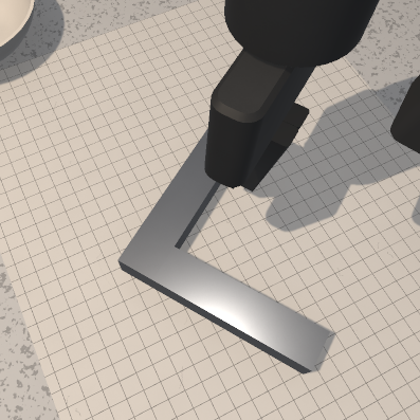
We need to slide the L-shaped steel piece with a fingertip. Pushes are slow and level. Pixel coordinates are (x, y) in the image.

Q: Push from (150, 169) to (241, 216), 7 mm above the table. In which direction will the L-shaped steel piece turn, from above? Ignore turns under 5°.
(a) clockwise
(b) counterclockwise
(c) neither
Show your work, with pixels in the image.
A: In the image, it goes mostly right.
The center of mass is at (210, 237).
The push's line passes above the center of mass.
Pushing right, above the center of mass, turns it clockwise.
Answer: a
